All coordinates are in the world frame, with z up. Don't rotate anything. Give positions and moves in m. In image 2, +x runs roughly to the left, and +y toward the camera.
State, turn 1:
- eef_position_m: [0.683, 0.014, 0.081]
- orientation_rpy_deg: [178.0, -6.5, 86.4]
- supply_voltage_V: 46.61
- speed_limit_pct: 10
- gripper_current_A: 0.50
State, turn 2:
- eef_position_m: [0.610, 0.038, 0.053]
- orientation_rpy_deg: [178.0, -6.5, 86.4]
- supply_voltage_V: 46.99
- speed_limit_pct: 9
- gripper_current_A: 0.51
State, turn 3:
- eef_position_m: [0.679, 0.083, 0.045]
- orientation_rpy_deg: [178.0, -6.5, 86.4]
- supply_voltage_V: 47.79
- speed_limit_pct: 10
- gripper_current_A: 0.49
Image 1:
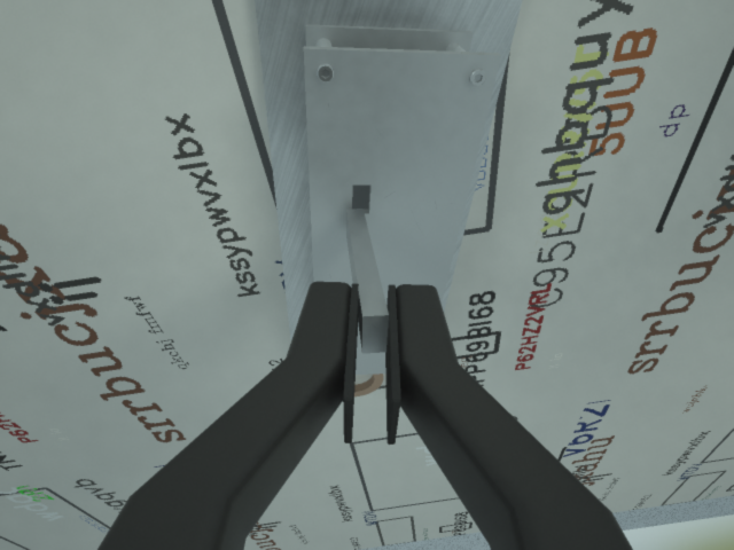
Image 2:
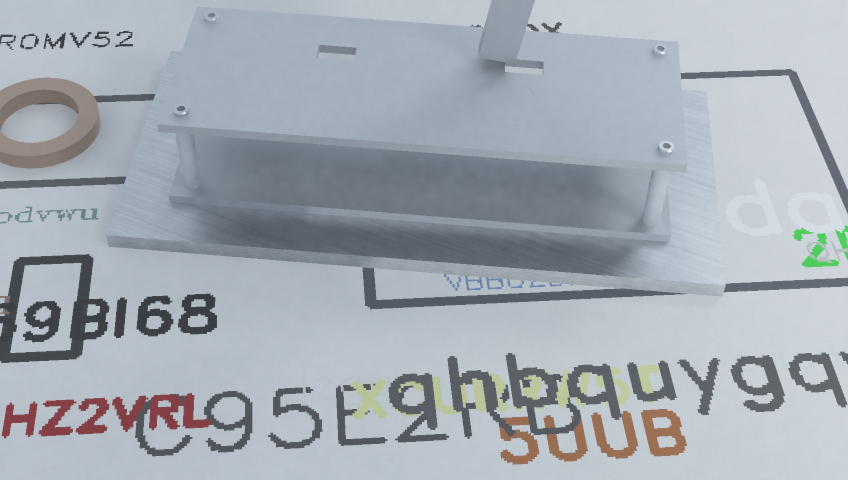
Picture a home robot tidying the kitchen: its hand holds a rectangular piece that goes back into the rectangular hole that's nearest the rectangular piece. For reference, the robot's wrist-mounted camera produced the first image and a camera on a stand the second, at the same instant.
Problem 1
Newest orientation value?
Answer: [178.0, -6.5, 86.4]
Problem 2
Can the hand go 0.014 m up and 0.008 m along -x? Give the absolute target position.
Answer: [0.671, 0.083, 0.059]
